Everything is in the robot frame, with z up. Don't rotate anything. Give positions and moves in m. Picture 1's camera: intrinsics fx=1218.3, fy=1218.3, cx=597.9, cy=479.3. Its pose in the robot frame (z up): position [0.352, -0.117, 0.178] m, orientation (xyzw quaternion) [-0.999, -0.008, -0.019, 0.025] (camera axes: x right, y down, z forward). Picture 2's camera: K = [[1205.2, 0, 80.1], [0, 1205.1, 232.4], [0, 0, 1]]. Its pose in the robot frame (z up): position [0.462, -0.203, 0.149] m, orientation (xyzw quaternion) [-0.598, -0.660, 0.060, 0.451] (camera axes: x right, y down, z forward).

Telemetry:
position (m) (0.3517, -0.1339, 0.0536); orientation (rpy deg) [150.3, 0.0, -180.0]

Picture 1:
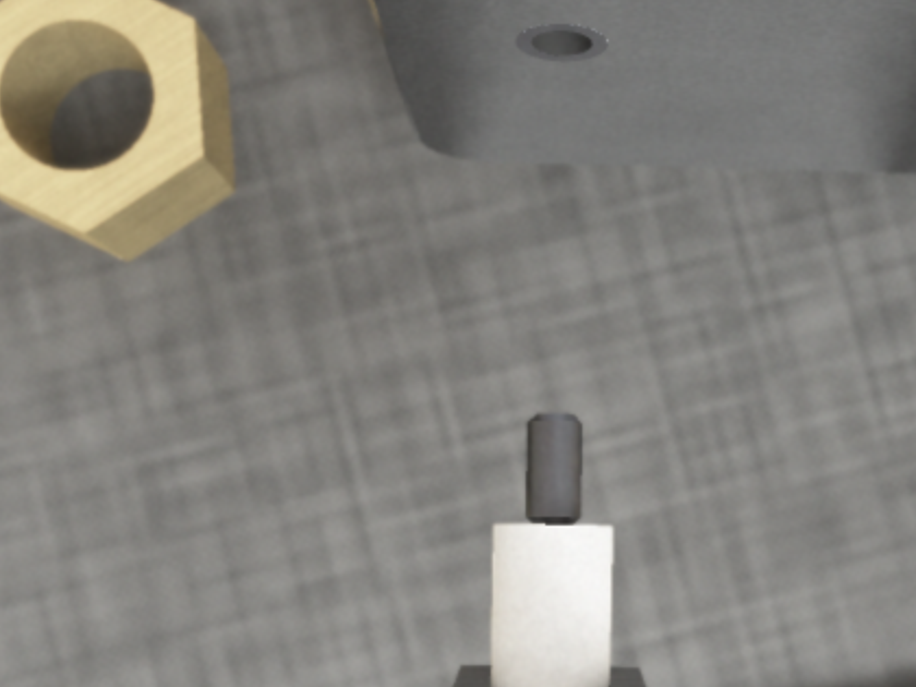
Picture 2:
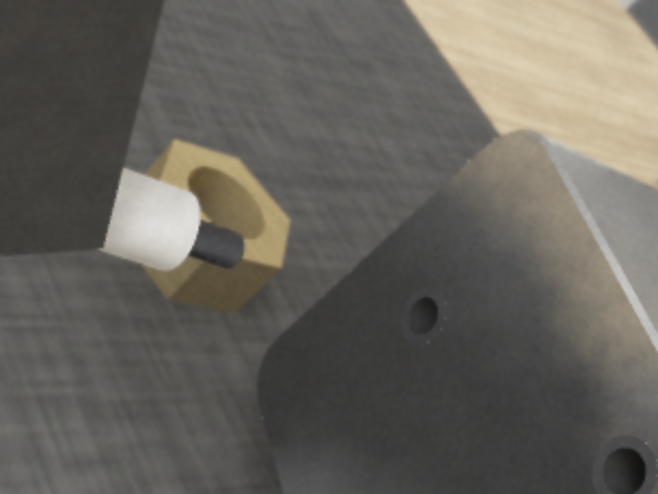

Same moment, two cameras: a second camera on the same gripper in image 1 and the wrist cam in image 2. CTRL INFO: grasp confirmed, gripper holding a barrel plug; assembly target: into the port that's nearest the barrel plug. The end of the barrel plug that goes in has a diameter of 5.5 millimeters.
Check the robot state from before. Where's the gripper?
(0.3517, -0.1339, 0.0536)

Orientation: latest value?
[150.3, 0.0, -180.0]

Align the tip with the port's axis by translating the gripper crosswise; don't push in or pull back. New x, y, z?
(0.3517, -0.1339, 0.0536)
